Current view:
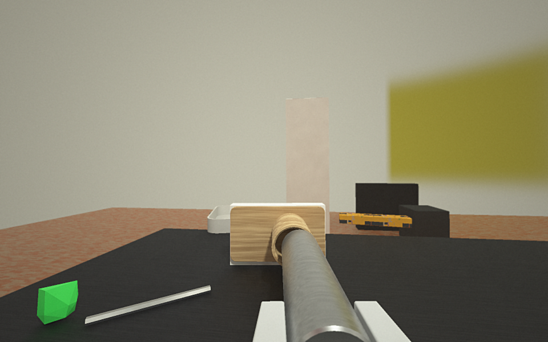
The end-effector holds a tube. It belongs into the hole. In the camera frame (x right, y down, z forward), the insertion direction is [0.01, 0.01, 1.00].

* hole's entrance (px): (293, 247)
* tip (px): (299, 247)
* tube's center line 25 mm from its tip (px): (303, 260)
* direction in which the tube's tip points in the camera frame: [0.03, 0.01, 1.00]
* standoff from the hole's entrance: 2 mm
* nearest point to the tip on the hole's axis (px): (293, 248)
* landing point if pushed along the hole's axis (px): (299, 246)
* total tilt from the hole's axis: 1°
